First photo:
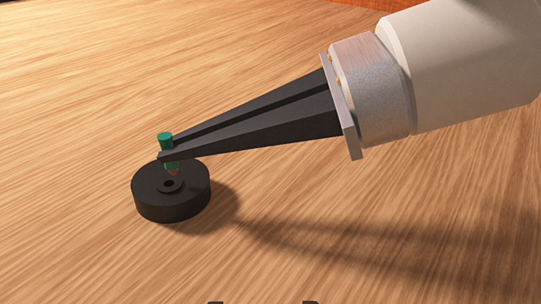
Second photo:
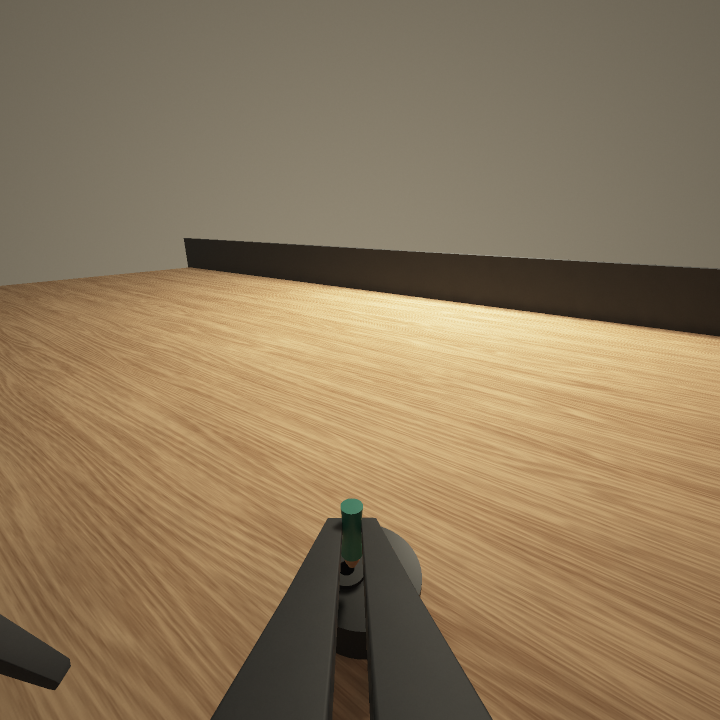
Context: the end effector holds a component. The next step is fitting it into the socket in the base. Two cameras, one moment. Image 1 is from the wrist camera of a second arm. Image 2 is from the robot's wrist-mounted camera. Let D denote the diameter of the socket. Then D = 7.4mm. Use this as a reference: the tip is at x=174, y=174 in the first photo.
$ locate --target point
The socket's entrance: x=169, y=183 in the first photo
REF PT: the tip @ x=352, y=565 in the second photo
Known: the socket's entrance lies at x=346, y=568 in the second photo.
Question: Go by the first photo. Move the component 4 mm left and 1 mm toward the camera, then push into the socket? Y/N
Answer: No. Tilt the component's top 3° right, pivoting on its tip. Then make that move, and guide it straight in.
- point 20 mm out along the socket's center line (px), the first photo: x=164, y=161
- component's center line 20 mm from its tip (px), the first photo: x=168, y=151
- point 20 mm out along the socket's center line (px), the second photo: x=346, y=535
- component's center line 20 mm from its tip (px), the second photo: x=351, y=529
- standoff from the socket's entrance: 6 mm
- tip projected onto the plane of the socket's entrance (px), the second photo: x=351, y=575
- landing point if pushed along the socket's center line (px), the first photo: x=175, y=181
